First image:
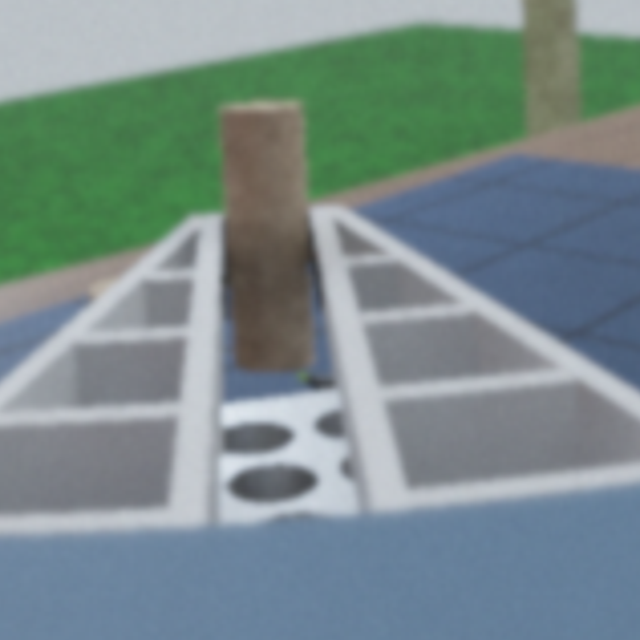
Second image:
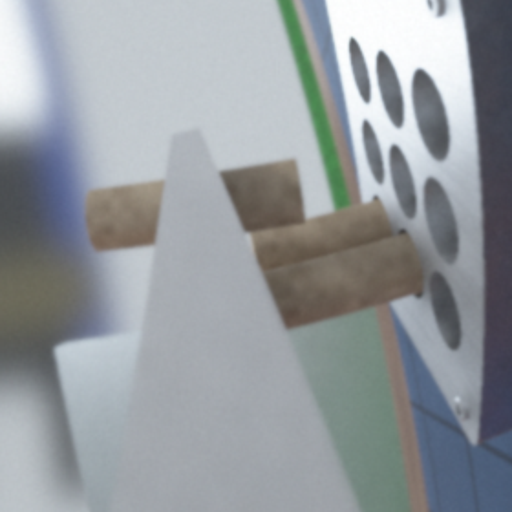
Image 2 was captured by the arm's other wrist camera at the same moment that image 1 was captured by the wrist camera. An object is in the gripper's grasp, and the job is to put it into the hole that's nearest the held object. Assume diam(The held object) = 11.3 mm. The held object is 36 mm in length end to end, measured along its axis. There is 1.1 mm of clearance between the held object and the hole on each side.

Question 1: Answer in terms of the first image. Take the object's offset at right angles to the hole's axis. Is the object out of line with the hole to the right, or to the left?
right
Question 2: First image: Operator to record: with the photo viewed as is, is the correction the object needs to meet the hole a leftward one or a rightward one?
Leftward
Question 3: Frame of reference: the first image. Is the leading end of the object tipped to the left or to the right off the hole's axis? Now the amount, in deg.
1° left
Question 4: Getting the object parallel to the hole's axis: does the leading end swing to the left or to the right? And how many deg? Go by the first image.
1° right
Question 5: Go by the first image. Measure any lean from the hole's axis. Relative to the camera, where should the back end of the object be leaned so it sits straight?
Toward the camera
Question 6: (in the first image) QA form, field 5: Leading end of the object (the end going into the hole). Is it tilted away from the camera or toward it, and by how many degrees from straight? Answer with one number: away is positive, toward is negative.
-6°
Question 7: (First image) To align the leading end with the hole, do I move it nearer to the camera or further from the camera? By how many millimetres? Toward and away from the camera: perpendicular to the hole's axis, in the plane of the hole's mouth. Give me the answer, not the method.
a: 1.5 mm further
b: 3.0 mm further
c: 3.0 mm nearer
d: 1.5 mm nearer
c
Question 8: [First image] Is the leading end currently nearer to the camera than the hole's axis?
no
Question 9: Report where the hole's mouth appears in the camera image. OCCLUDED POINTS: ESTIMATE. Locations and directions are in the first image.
[272, 482]
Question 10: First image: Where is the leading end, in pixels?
[274, 362]
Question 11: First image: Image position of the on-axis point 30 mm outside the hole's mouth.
[256, 284]
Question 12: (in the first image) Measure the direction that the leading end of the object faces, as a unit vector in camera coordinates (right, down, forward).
[0.05, 1.00, 0.04]
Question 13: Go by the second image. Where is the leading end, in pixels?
[300, 190]
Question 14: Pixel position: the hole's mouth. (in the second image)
[402, 181]
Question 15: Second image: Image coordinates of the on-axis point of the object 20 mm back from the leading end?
[184, 209]
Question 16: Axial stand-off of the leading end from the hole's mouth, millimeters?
17.3 mm
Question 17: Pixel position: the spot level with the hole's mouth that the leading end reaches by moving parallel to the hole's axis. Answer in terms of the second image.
[395, 164]
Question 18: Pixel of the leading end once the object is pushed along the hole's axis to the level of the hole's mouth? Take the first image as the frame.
[283, 472]
